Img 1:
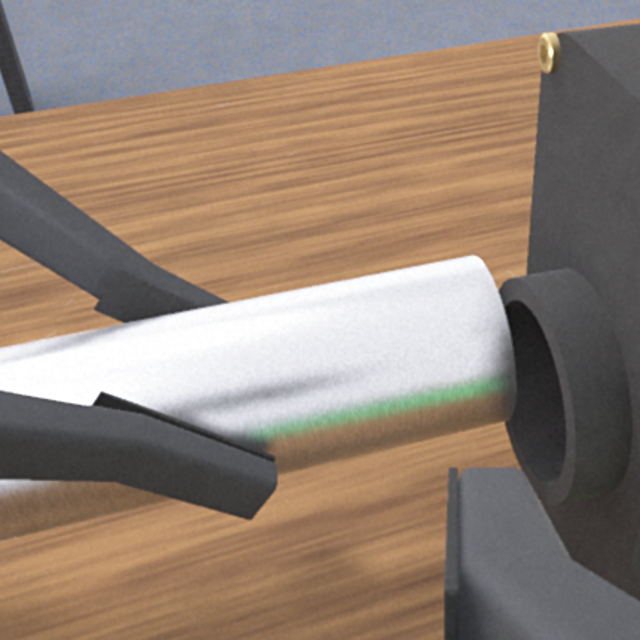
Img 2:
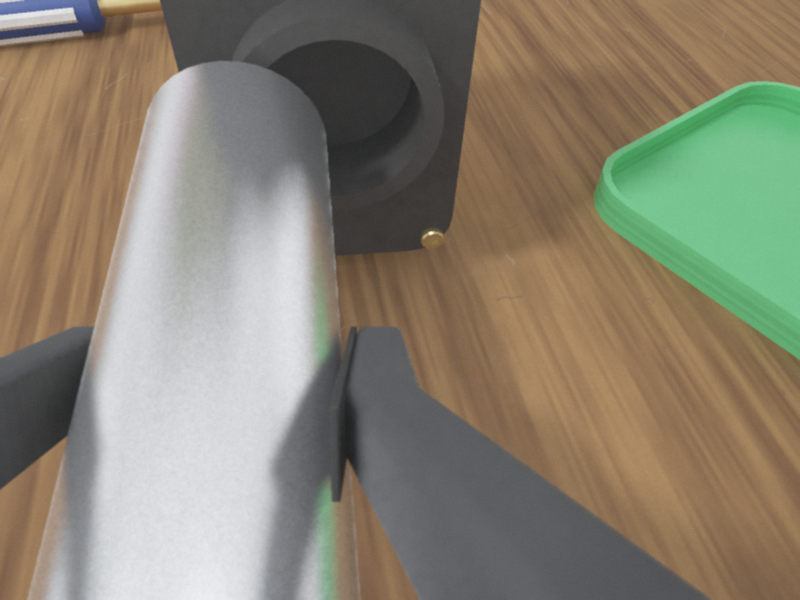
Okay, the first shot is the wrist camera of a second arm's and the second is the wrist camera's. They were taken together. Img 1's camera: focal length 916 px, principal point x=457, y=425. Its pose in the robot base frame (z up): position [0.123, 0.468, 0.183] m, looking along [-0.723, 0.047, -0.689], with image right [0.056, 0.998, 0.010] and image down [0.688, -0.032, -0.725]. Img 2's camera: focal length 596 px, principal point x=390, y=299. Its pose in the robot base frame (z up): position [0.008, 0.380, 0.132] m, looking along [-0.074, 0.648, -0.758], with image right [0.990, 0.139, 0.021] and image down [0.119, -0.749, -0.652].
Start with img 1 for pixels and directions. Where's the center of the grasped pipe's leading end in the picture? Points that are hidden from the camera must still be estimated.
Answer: x=487, y=339

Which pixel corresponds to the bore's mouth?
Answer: x=529, y=392

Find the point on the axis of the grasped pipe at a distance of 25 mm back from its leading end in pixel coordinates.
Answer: x=379, y=362

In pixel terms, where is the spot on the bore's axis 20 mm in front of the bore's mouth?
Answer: x=437, y=411

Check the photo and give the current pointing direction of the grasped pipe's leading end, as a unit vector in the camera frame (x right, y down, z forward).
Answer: [0.95, -0.22, 0.21]

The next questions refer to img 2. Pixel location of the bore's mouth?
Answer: x=337, y=126

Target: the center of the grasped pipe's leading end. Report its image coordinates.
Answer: x=238, y=142

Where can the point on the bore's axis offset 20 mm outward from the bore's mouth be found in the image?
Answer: x=342, y=183

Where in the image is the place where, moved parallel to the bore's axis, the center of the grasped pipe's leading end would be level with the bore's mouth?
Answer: x=239, y=137

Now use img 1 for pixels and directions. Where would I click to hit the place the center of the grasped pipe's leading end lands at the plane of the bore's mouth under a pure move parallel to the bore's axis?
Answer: x=495, y=337

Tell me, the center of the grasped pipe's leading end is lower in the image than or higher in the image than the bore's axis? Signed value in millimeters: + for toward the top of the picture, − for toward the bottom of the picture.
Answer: 13.0

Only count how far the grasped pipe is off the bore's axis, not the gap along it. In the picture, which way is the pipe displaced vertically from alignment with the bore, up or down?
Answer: Up

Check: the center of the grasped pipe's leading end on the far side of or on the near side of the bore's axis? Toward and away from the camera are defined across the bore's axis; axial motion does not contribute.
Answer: Far side

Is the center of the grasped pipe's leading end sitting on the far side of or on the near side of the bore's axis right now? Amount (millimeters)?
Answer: 17.2 mm to the far side

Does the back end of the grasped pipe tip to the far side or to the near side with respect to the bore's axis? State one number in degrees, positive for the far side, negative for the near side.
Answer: 1.1
